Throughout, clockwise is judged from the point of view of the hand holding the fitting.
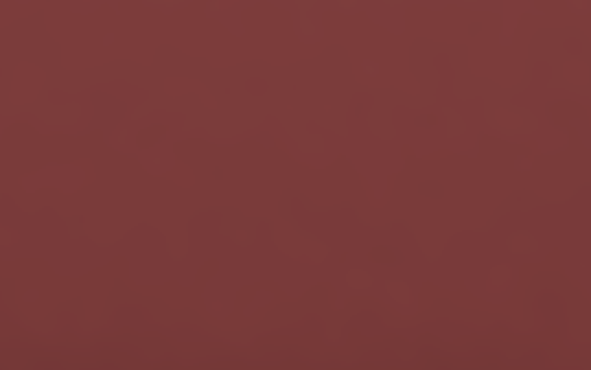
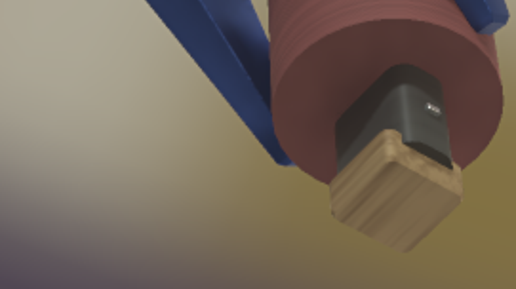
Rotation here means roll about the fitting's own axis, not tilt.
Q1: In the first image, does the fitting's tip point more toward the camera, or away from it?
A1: Away
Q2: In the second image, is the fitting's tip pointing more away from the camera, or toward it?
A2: Toward
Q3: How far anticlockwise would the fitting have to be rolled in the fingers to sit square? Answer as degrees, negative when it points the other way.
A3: 11
